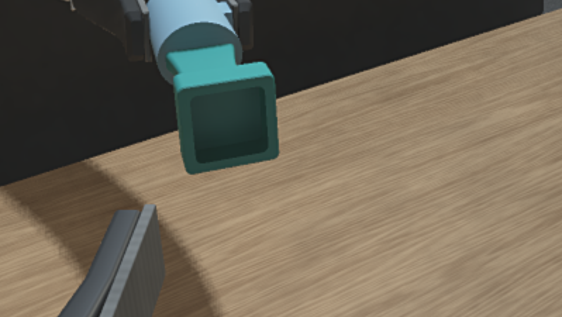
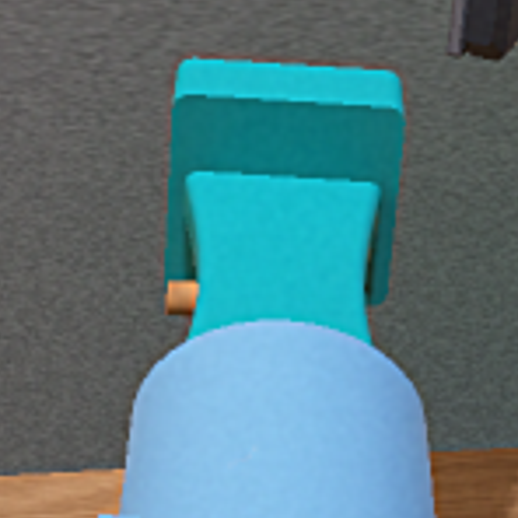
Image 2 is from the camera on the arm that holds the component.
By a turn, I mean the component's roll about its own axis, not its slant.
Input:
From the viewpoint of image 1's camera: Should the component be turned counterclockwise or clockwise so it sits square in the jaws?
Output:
clockwise
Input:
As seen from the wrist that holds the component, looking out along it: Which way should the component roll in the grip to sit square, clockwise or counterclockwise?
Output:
counterclockwise
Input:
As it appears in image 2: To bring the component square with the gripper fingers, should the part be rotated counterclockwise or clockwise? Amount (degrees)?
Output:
counterclockwise, 3°
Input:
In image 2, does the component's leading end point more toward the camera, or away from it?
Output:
away
